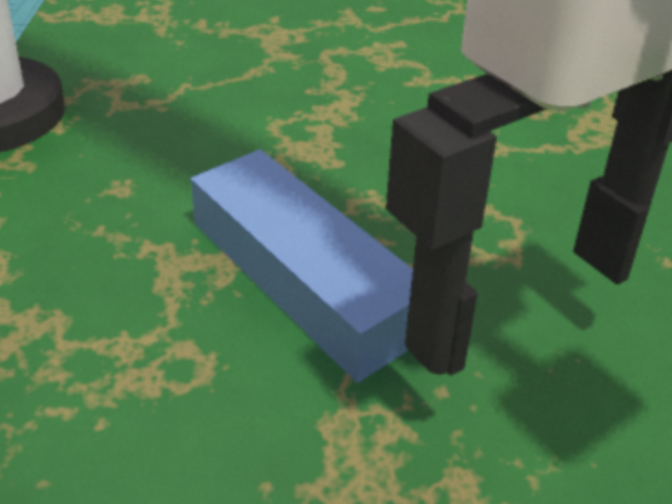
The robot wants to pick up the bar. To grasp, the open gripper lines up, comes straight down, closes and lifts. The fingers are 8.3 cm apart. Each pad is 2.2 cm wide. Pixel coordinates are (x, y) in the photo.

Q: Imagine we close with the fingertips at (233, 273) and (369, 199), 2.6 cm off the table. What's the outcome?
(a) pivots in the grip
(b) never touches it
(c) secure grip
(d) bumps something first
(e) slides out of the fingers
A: c
